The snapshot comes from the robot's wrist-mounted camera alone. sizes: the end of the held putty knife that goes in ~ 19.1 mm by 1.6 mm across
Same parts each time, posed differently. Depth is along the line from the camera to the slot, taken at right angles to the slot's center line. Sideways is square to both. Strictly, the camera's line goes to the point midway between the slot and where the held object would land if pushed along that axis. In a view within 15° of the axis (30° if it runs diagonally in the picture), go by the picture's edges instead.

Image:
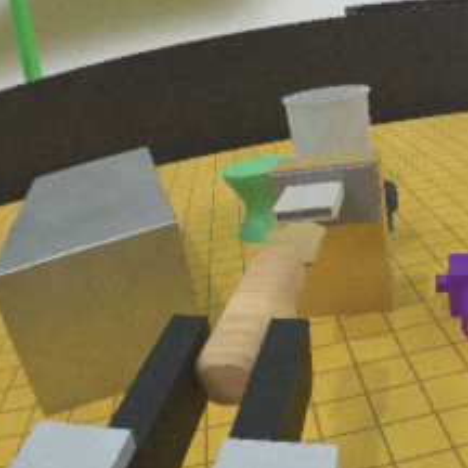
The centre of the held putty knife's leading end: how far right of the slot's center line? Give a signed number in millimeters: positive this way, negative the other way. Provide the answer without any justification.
1
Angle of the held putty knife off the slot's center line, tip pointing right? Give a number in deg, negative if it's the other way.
0.2
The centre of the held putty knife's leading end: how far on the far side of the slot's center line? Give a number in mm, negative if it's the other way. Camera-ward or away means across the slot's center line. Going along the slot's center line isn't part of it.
-3
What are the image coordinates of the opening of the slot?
[303, 215]
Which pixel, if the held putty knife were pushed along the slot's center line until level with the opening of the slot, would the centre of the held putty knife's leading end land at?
[308, 208]
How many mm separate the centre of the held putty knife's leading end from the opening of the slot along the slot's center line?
16 mm

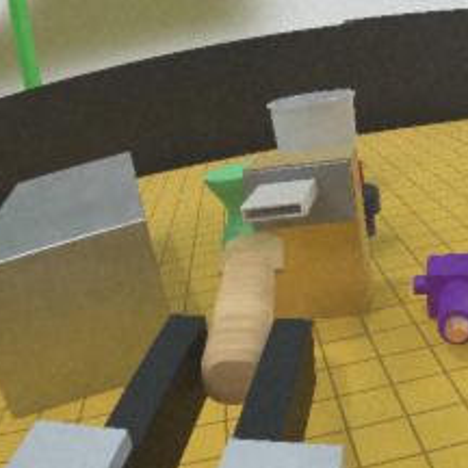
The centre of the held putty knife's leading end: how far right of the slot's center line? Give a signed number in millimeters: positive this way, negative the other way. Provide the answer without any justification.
-4
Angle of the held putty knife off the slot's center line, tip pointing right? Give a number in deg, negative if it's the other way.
-10.8
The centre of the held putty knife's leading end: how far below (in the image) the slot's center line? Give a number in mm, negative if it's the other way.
5
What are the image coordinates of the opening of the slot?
[272, 211]
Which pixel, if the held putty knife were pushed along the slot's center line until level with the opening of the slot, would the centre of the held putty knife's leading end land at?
[262, 224]
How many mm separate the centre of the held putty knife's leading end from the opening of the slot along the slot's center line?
10 mm

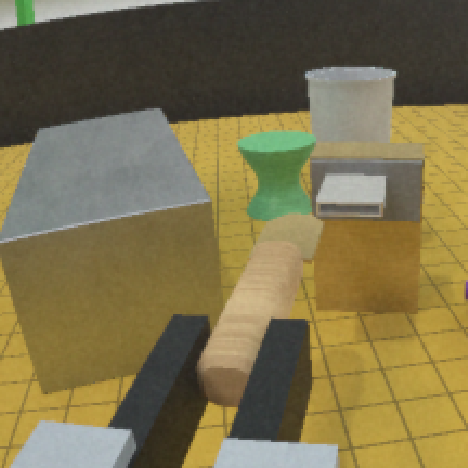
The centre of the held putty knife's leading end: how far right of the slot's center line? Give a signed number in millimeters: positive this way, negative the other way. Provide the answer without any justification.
-16
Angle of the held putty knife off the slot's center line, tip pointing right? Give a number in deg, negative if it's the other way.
0.0
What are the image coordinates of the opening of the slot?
[349, 209]
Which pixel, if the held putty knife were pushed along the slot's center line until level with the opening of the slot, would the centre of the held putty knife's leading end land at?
[302, 208]
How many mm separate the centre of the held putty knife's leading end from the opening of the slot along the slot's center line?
6 mm

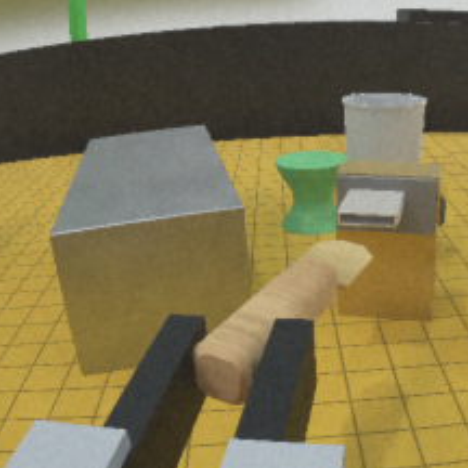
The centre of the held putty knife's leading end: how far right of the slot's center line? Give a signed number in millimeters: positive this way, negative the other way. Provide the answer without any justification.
-1
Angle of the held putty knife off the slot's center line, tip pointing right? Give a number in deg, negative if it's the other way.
8.9
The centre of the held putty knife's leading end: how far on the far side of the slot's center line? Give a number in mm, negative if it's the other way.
-1
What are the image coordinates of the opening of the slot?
[366, 219]
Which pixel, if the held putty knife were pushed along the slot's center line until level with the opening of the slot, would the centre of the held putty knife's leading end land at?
[365, 215]
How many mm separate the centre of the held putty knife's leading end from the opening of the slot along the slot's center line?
30 mm

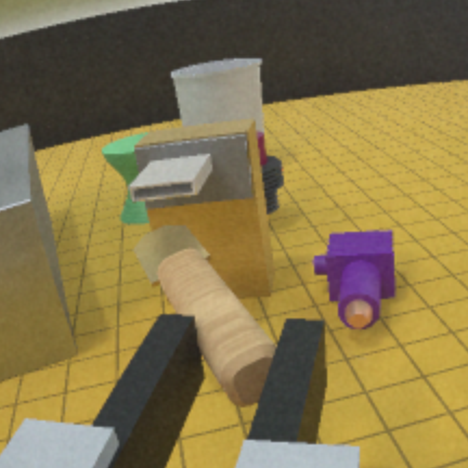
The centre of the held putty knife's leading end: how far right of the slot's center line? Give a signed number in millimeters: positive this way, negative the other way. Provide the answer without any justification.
-4
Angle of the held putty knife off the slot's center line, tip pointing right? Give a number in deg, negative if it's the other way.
-27.8
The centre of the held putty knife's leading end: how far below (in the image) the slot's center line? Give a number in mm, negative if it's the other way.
13
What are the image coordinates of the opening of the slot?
[162, 190]
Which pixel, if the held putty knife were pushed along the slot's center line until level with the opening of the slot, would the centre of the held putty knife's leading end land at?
[157, 226]
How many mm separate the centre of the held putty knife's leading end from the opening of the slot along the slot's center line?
4 mm

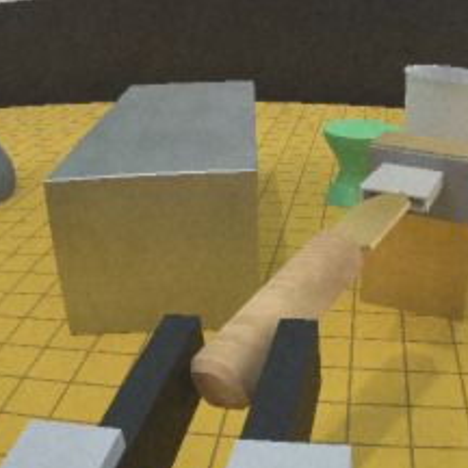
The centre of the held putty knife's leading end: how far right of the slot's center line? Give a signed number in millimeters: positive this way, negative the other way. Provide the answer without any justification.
2
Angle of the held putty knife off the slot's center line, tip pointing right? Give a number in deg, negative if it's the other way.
9.1
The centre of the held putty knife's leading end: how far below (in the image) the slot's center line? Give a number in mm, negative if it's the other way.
-4
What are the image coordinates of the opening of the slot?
[392, 199]
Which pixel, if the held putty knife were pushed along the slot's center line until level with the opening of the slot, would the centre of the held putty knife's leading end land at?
[398, 187]
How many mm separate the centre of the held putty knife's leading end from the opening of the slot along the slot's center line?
7 mm

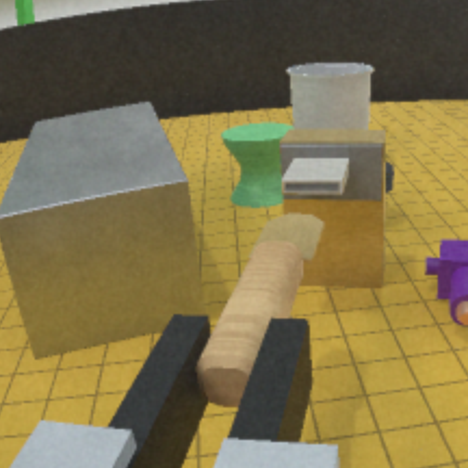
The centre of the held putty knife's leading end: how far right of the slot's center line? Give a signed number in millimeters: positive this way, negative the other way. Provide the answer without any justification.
0
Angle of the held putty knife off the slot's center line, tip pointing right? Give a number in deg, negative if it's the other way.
0.0
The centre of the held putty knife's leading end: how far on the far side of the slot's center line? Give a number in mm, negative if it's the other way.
0
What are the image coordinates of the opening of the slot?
[311, 187]
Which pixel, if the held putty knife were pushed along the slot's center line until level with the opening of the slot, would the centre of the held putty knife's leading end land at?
[311, 187]
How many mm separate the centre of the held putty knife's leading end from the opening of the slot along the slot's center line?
29 mm

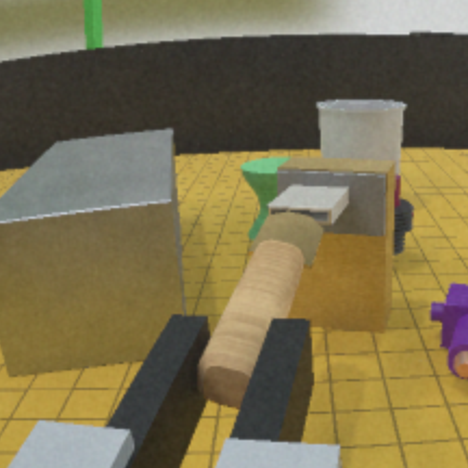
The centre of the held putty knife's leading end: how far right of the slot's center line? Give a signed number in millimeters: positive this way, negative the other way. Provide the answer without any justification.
2
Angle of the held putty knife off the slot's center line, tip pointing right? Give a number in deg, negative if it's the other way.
-6.4
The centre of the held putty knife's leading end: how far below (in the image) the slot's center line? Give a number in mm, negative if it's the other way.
-2
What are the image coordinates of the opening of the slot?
[299, 214]
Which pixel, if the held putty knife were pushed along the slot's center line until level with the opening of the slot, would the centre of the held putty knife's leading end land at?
[303, 210]
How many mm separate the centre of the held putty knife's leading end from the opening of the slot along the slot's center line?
6 mm
